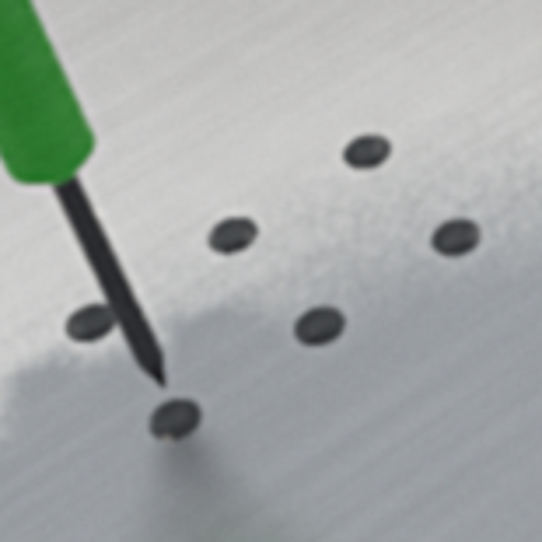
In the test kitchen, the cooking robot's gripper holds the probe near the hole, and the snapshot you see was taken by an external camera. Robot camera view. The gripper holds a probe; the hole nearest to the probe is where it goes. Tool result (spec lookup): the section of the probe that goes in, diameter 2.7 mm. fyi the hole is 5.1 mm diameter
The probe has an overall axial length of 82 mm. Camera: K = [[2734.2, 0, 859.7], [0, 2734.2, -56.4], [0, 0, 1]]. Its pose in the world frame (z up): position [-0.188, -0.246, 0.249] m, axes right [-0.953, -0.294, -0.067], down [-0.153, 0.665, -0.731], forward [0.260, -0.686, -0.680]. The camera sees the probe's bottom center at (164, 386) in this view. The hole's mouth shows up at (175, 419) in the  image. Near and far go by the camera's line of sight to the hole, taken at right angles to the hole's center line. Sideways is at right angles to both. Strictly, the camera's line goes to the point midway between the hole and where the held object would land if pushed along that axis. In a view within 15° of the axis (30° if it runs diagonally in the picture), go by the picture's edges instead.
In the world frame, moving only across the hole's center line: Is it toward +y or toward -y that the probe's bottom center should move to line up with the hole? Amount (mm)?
2.1 mm +y

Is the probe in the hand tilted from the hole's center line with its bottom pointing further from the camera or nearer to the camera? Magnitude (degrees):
6° nearer

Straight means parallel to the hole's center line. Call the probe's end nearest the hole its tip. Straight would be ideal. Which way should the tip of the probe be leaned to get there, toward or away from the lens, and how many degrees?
Away from the lens, 6°

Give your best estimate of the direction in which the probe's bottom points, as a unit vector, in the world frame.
[-0.11, 0.04, -0.99]

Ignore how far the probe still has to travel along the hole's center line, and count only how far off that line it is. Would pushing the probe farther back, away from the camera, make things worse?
Yes

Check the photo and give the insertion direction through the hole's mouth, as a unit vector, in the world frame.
[0.00, 0.00, -1.00]

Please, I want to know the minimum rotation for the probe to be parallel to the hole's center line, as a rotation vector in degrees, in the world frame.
[-2, -6, 0]

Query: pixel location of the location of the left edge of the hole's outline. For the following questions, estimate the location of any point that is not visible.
(149, 430)

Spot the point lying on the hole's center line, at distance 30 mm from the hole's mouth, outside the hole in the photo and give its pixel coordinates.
(92, 206)

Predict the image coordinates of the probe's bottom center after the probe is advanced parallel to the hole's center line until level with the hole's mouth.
(168, 398)
